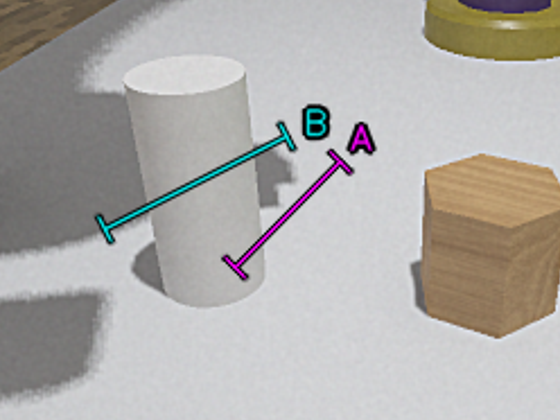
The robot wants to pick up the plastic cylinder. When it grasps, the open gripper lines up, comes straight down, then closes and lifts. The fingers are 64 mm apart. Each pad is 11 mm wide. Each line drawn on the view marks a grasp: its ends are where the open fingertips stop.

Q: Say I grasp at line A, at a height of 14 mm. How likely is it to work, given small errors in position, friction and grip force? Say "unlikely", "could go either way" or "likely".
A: unlikely
